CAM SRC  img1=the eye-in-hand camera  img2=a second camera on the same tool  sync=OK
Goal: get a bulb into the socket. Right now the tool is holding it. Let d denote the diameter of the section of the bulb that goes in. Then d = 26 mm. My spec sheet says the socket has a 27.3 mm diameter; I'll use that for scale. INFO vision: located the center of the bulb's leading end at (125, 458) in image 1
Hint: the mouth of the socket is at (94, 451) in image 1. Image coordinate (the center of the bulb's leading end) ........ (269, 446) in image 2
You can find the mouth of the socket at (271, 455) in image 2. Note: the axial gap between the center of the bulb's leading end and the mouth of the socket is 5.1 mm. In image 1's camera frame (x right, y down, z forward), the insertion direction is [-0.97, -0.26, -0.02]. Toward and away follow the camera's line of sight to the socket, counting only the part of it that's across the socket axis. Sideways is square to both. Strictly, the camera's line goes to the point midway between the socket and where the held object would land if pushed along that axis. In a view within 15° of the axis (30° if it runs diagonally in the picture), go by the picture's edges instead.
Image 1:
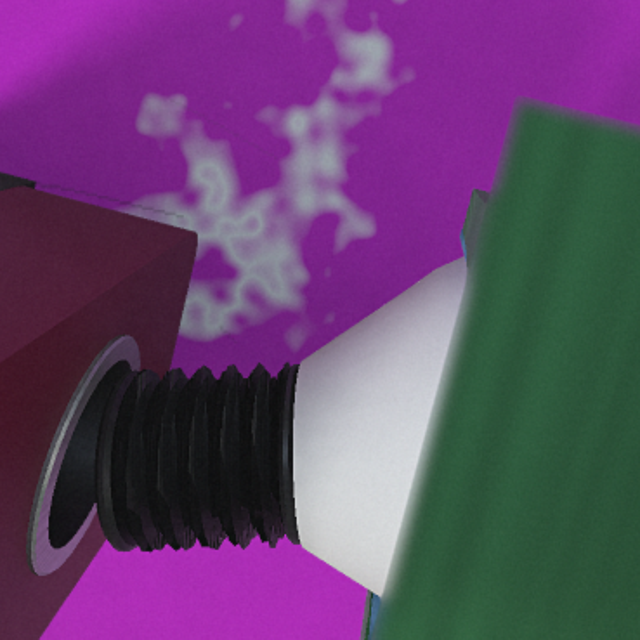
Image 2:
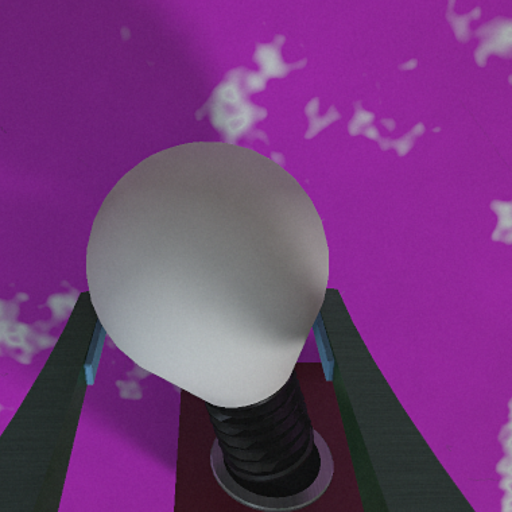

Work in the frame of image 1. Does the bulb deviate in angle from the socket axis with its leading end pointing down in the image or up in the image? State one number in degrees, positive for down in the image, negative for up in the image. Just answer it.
+16

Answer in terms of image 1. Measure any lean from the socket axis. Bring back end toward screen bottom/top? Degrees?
Toward screen bottom, 16°

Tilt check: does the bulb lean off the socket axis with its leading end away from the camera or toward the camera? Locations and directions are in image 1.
Away

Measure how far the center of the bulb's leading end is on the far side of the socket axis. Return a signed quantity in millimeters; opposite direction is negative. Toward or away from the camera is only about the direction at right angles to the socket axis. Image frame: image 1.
-1.7
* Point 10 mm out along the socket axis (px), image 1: (160, 468)
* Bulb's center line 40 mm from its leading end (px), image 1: (401, 447)
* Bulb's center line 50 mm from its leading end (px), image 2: (219, 294)
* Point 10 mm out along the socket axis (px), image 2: (273, 428)
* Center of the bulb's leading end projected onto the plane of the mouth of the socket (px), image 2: (268, 460)
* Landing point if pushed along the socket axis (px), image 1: (91, 449)

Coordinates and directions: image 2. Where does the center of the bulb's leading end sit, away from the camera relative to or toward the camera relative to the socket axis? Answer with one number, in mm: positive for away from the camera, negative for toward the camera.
-1.6

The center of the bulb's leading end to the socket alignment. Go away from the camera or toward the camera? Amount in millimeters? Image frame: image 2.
Away, 1.6 mm
